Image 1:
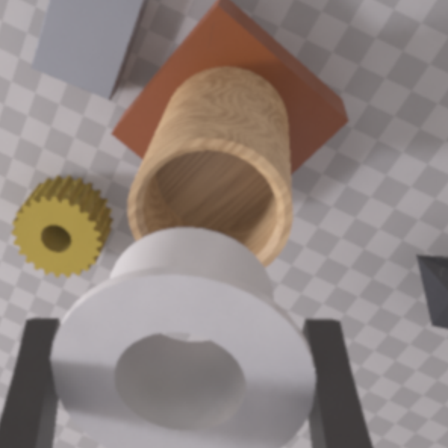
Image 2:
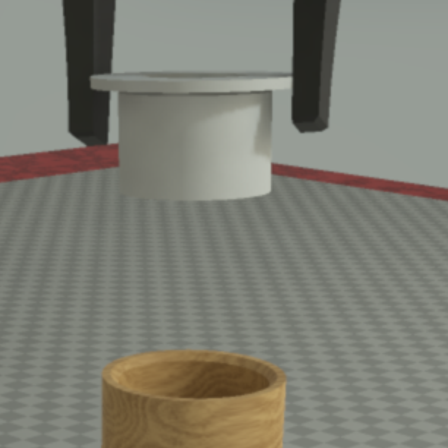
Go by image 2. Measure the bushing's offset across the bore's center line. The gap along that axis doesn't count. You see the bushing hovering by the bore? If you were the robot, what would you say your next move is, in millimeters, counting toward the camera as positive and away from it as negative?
-2.9 mm
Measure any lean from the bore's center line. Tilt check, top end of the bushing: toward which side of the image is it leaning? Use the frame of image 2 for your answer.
Left
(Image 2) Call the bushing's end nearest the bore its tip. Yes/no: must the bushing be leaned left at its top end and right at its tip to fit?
no
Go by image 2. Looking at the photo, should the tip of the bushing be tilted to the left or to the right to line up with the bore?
To the left.
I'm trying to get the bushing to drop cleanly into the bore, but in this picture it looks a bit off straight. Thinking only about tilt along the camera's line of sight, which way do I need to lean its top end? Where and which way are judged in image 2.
Toward the camera
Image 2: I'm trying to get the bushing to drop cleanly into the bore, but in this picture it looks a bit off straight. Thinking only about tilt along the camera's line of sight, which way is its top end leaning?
Away from the camera
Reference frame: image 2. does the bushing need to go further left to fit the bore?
no
